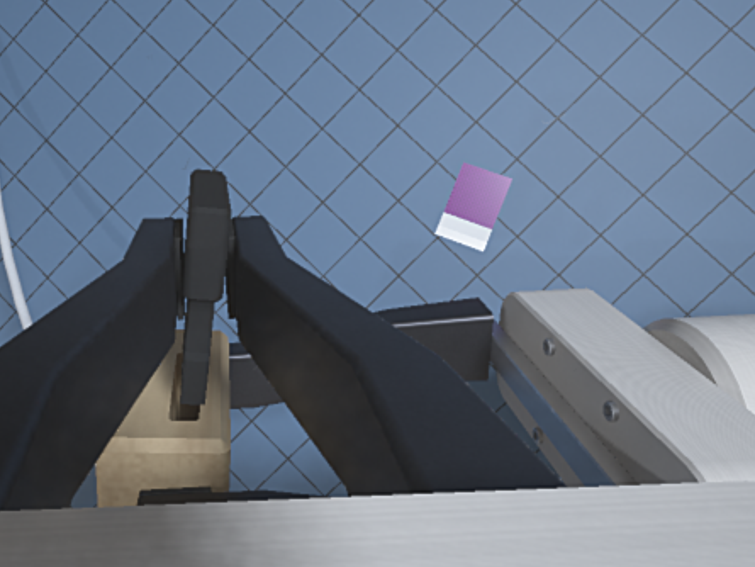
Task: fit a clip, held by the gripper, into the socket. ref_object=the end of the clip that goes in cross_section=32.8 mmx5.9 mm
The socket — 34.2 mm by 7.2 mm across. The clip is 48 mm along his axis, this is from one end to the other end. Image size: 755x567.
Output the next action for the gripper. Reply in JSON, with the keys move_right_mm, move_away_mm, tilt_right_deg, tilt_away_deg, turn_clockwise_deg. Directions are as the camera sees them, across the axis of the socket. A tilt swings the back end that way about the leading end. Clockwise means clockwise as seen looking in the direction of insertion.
{"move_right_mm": -1.5, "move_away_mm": 1.6, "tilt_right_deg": -4, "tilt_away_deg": 0, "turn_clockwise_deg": 2}
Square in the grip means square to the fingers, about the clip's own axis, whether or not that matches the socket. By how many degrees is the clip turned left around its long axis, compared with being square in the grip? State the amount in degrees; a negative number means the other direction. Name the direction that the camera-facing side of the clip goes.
0
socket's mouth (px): x=187, y=383
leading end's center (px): x=193, y=373
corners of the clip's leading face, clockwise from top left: x=182, y=345, x=204, y=346, x=205, y=405, x=179, y=403
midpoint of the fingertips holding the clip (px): x=204, y=255
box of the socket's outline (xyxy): [168, 352, 202, 421]
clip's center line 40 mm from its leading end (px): x=206, y=220
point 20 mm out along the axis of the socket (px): x=187, y=312
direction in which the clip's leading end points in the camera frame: [-0.10, 0.93, 0.35]
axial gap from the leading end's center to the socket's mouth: 0.0040 m
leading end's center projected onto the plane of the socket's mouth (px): x=192, y=387
